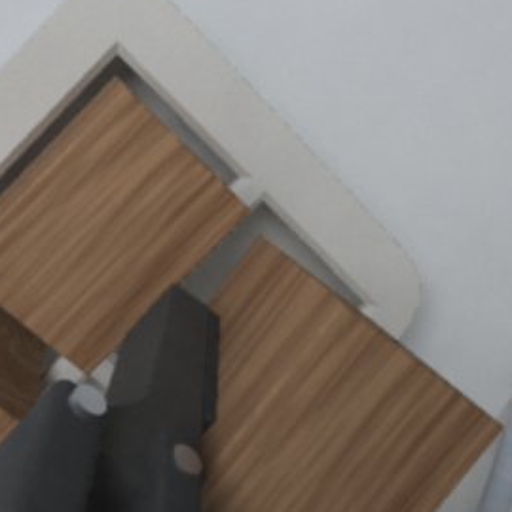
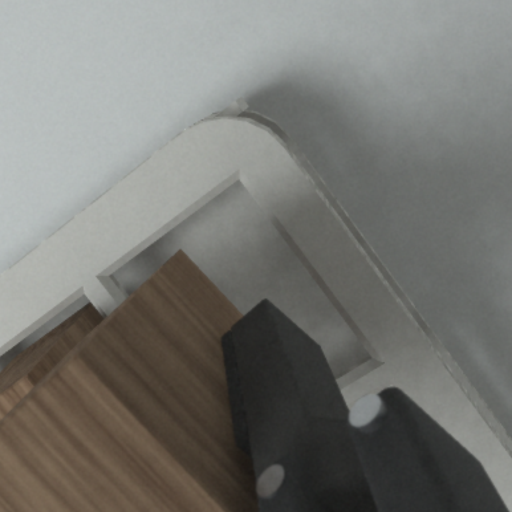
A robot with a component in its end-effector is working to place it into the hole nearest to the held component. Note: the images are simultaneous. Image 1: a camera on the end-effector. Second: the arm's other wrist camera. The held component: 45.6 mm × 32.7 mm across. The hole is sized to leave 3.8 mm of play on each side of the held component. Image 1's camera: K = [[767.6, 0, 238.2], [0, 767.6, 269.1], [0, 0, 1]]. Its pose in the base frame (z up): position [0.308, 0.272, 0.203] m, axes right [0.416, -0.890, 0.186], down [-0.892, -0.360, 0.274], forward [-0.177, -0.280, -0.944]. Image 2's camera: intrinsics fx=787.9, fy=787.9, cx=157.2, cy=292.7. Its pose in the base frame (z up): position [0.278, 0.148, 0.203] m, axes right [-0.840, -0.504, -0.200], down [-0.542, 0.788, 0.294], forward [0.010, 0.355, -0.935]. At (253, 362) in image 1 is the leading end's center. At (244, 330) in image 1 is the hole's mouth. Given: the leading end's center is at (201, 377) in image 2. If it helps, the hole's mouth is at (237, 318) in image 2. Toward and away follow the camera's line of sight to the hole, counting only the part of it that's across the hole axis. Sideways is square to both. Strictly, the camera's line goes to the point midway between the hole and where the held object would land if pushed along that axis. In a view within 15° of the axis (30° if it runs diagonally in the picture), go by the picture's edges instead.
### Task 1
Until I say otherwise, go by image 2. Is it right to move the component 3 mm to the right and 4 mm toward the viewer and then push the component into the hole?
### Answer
Not yet. Swing the component's rear end 3.6° to the right, pivoting on its leading end. Twist it 6.7° clockwise, as seen from its rear end. Then make that move, and slide it straight in.
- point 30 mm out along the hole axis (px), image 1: (271, 378)
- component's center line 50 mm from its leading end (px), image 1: (314, 468)
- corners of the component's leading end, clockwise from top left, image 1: (260, 236), (371, 321), (246, 479), (130, 403)
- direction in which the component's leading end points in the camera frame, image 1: [-0.17, -0.21, 0.96]
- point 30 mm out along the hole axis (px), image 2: (221, 366)
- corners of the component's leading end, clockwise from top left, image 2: (79, 345), (181, 250), (332, 412), (220, 494)
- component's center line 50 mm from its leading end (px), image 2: (130, 509)
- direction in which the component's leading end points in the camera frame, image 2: [0.27, -0.30, 0.92]
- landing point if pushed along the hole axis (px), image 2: (219, 330)
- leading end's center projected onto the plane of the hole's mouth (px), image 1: (229, 317)
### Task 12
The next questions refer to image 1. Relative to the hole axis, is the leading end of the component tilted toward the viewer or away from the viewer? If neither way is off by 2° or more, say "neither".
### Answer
away
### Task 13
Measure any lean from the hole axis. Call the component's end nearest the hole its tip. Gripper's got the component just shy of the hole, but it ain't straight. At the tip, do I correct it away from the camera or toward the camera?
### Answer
Toward
